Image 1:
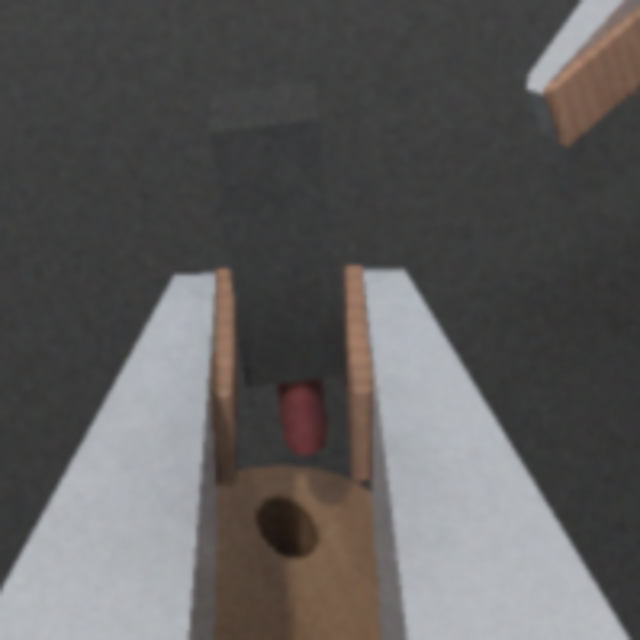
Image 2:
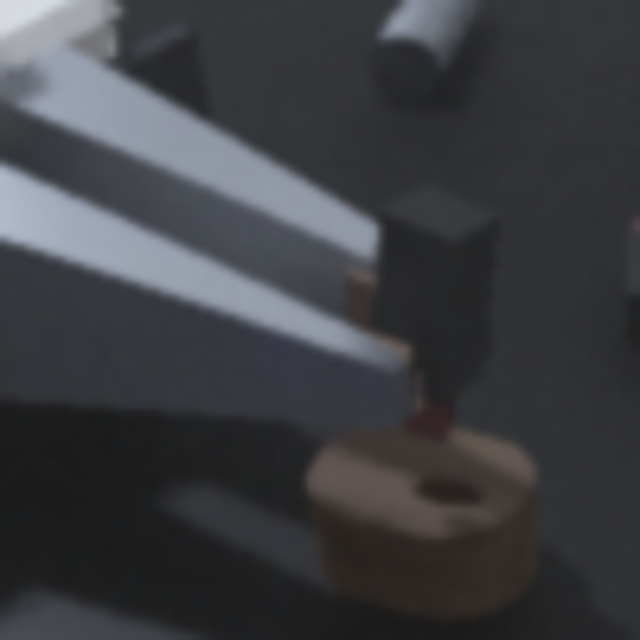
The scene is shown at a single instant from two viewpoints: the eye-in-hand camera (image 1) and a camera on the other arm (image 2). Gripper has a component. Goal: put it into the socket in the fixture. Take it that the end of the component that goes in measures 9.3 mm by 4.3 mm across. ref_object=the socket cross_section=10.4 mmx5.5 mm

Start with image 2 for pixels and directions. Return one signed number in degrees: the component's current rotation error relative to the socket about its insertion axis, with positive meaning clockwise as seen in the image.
13

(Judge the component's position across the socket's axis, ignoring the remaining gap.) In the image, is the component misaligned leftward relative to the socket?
Yes

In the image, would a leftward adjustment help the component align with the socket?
No

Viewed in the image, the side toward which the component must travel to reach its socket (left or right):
Right

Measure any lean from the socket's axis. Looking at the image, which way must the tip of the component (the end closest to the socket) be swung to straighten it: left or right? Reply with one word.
right

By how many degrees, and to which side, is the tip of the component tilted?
8° to the left
